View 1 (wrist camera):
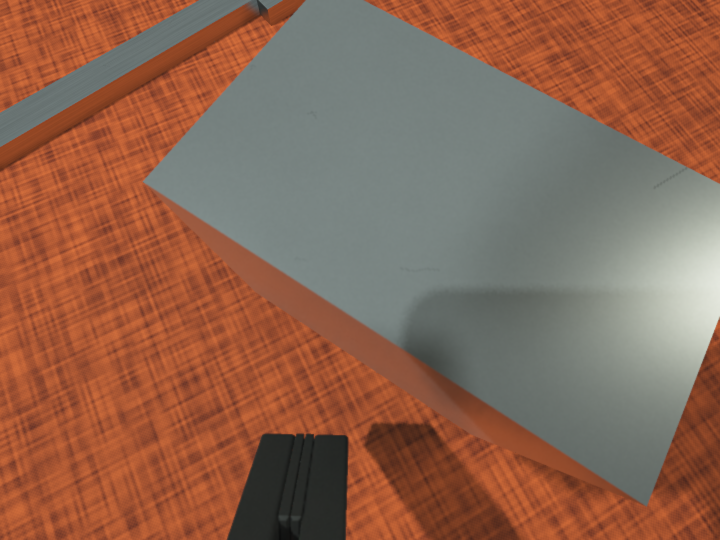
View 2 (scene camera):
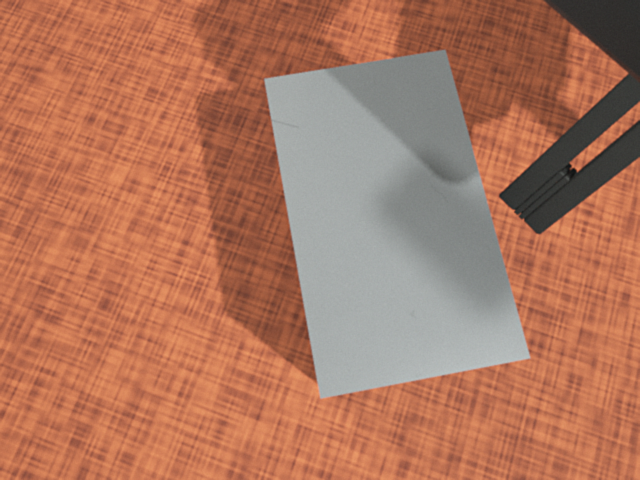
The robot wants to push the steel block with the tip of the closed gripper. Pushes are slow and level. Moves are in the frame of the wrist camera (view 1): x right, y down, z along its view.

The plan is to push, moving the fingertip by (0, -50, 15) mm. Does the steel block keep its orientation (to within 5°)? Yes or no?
No

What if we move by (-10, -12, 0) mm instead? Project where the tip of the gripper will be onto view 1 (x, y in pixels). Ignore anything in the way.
(259, 395)

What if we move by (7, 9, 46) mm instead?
(343, 415)

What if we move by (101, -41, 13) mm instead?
(700, 267)

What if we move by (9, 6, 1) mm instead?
(347, 474)
